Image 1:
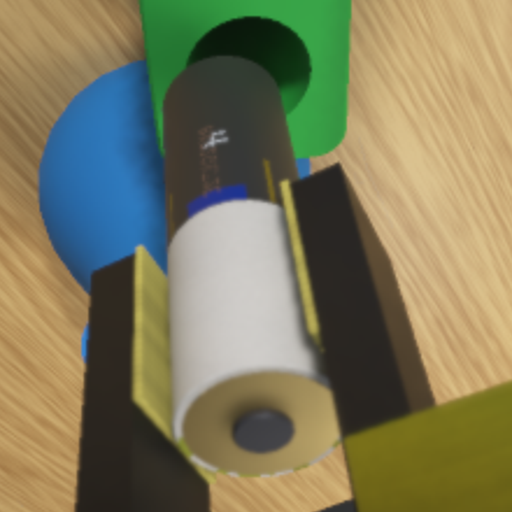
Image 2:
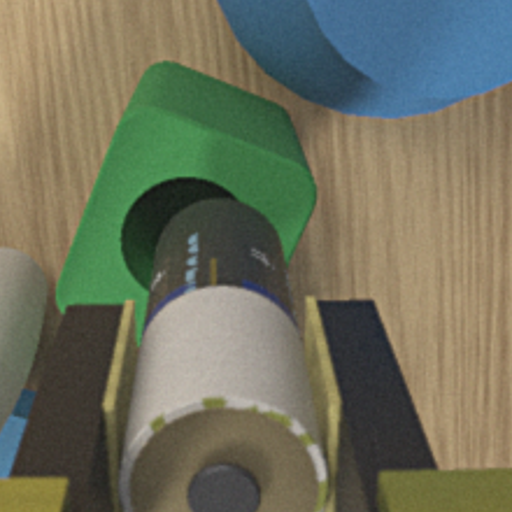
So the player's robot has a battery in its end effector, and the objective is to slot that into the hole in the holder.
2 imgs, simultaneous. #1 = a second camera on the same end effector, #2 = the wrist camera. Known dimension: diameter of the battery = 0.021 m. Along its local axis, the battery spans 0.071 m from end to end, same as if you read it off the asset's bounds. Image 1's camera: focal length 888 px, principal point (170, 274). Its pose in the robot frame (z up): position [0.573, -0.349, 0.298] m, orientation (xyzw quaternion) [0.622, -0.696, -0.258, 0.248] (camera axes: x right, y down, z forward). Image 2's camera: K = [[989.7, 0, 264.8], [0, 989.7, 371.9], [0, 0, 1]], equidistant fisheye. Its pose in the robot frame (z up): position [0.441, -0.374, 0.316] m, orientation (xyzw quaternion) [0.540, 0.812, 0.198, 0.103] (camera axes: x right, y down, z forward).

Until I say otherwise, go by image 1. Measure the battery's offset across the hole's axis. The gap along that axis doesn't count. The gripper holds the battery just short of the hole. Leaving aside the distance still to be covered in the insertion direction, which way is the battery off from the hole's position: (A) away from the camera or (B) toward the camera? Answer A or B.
A
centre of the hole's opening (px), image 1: (247, 75)
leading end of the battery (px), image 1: (221, 109)
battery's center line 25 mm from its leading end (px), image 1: (232, 194)
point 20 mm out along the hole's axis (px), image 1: (258, 137)
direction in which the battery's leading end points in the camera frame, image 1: [-0.02, -0.67, 0.74]
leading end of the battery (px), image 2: (219, 259)
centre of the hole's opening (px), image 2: (187, 241)
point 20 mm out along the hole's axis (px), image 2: (183, 282)
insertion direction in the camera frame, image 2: [-0.05, -0.43, 0.90]
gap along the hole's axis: 7.8 mm
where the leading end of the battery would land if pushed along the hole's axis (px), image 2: (219, 244)
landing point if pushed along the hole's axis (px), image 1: (219, 86)
